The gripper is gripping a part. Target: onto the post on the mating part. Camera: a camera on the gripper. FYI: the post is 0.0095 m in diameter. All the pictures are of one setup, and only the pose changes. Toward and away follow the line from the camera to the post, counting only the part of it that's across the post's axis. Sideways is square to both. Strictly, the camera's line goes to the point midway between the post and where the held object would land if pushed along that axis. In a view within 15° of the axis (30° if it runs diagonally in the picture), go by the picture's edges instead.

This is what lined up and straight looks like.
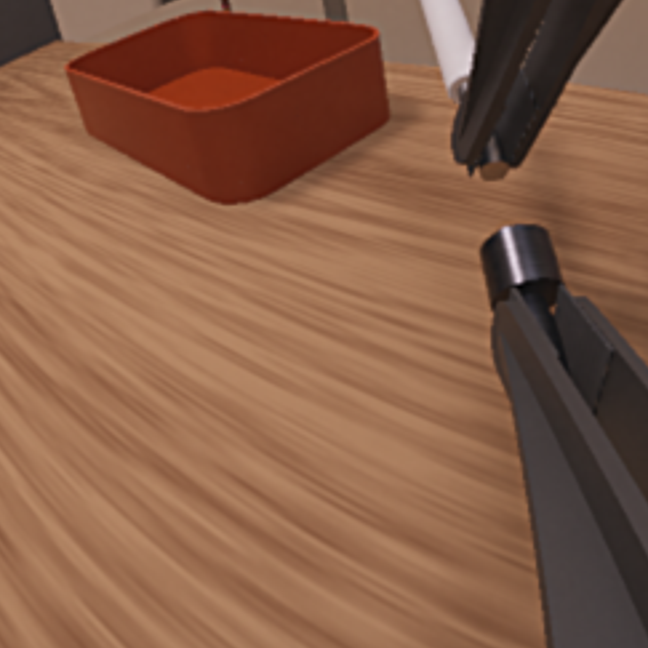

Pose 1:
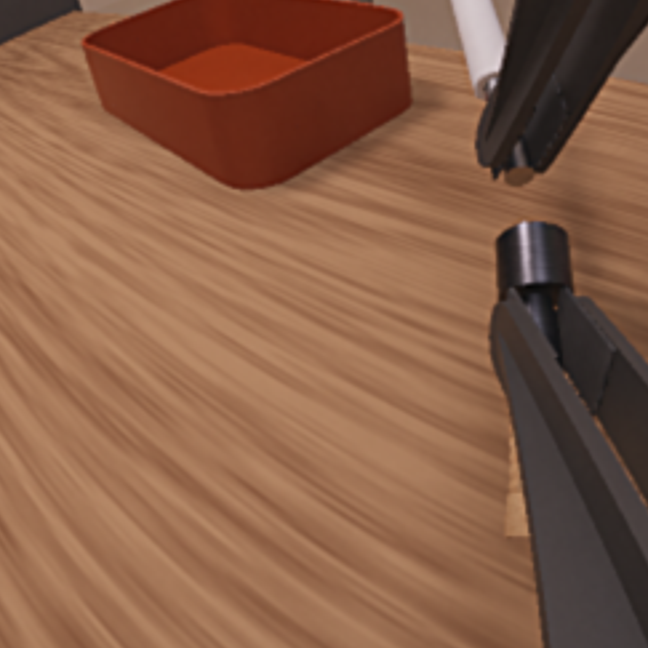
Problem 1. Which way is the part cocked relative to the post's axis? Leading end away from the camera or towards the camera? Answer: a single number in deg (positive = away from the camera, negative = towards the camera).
-3.0

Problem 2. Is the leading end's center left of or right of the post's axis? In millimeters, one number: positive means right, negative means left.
-0.6

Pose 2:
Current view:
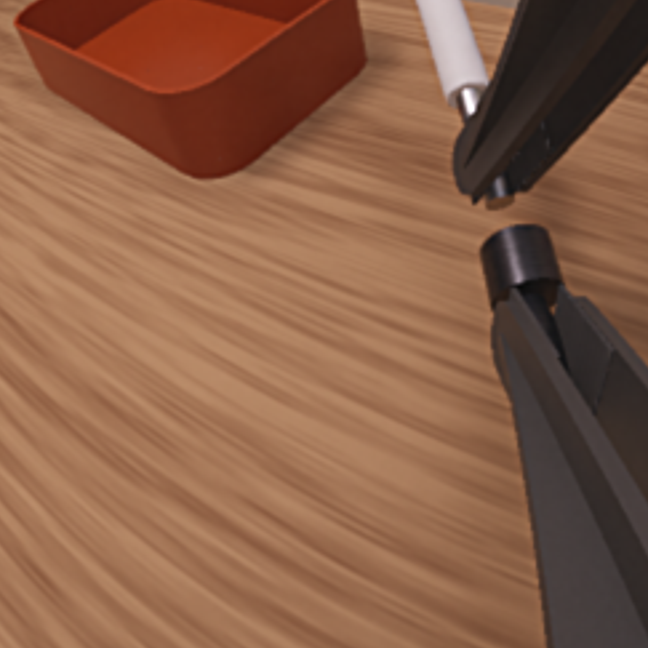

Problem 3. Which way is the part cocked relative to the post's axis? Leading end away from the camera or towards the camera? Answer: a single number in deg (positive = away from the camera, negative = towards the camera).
13.9

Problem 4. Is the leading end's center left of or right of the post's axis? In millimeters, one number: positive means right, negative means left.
1.1

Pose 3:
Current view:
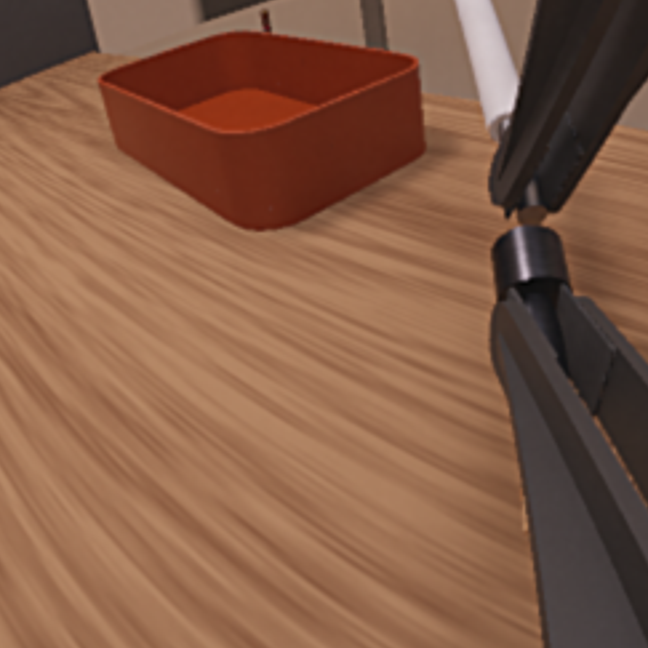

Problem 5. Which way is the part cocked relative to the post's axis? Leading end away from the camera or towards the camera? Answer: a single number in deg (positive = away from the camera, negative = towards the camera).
1.9

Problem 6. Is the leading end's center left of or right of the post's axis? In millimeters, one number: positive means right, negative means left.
-3.7
